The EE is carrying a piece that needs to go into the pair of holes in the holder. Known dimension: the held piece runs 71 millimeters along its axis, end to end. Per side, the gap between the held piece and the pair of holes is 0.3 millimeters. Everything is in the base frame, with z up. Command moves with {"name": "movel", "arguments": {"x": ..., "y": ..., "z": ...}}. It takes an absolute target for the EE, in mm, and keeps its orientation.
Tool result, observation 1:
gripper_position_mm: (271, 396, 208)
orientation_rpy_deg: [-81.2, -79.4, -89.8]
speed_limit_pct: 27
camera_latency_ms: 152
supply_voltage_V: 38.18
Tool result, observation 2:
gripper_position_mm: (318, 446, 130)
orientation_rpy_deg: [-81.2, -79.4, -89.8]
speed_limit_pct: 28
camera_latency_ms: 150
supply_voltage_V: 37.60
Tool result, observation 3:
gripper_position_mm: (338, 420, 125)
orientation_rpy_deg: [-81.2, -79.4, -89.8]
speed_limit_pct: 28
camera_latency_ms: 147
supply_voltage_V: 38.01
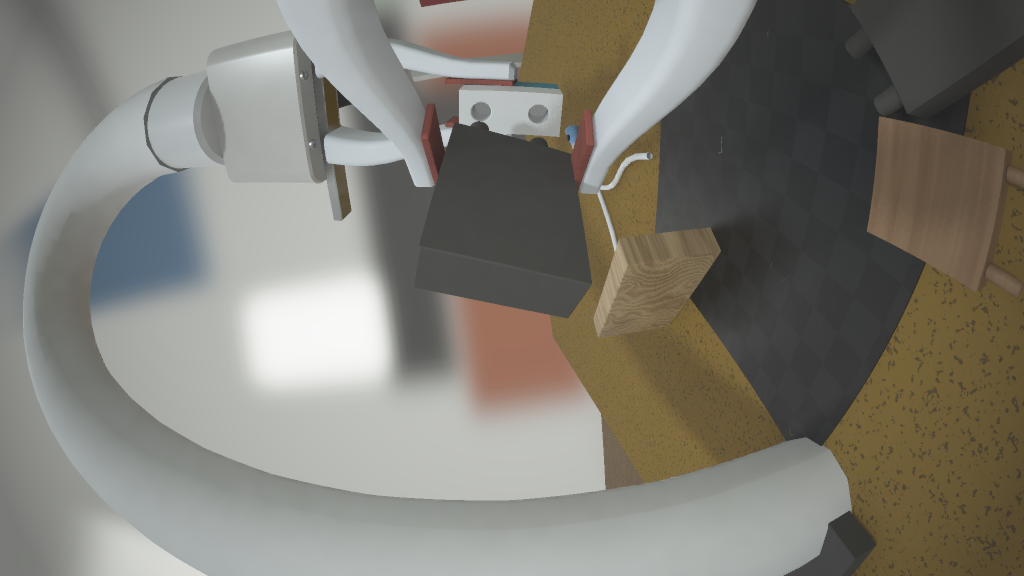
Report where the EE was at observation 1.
(271, 396, 208)
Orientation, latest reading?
[-81.2, -79.4, -89.8]
